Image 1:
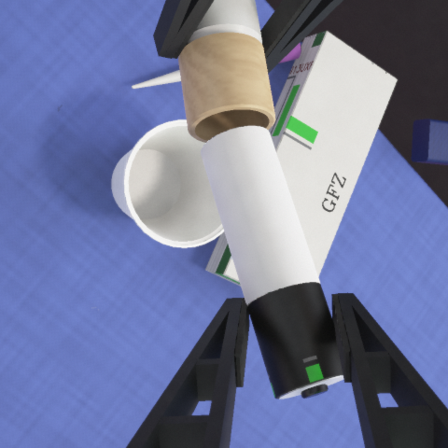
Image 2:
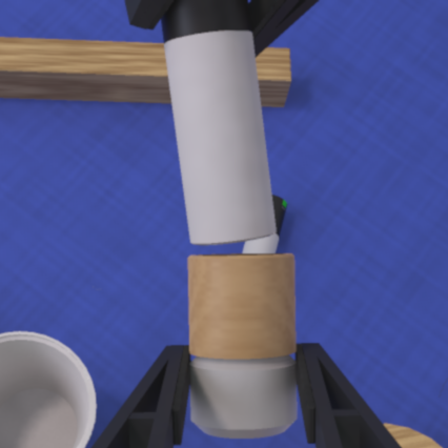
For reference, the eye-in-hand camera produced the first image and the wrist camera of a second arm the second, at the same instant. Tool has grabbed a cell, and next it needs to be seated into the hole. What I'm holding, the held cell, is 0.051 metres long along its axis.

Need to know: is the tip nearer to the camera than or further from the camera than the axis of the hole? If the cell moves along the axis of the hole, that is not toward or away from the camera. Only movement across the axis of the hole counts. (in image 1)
further

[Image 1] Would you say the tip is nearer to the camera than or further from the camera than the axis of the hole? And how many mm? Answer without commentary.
2 mm further
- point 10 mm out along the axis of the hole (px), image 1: [239, 173]
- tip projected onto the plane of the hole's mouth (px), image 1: [233, 130]
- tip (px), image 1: [234, 142]
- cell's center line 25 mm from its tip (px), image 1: [272, 258]

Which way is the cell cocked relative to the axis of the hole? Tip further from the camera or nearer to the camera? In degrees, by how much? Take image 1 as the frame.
1° further
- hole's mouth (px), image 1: [232, 126]

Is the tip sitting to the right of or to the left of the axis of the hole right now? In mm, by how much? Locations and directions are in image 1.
0 mm
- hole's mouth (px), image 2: [241, 254]
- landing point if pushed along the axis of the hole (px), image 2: [233, 254]
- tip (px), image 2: [233, 239]

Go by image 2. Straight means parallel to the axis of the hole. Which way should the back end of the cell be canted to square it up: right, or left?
It should be canted right.
